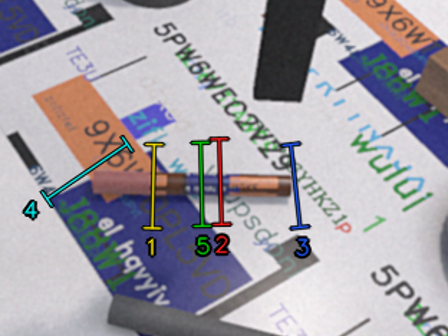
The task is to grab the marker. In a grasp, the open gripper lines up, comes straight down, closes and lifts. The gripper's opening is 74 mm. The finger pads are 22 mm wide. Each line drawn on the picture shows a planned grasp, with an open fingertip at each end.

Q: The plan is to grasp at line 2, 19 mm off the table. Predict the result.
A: The fingers miss it, and close on air.
